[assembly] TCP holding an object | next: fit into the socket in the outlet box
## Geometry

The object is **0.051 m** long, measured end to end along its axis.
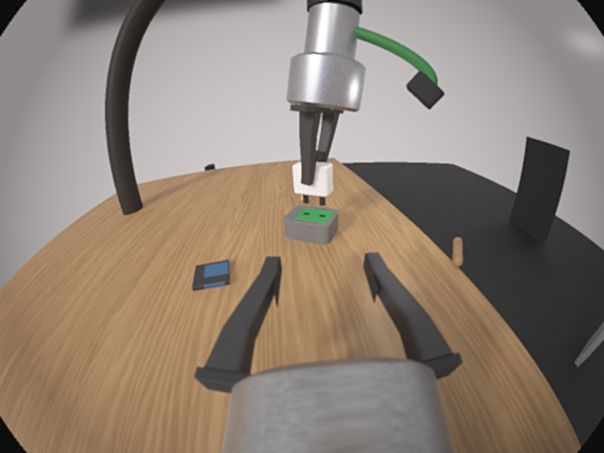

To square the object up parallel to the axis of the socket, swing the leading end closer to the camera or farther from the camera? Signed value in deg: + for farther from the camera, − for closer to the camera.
-0.6

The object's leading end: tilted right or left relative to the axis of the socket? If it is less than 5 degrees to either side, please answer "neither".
neither

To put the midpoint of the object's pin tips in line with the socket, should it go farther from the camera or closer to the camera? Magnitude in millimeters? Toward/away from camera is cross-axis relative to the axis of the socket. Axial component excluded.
Can't tell exactly from this view: somewhere between 4 mm closer and 9 mm farther. I'd look again from closer, or from another side.

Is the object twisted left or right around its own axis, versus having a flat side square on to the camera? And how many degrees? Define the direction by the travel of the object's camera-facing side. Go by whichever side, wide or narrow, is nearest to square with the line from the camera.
left, 24.2 degrees

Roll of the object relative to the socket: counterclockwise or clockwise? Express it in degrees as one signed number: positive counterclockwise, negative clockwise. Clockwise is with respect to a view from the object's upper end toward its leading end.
-2.9
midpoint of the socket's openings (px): (314, 214)
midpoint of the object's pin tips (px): (314, 204)
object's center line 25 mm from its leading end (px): (313, 185)
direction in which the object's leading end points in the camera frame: [0.06, 0.88, 0.47]
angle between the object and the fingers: 10.3 degrees
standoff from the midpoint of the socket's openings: 15 mm
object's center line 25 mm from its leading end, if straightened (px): (313, 185)
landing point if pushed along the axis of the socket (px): (314, 214)
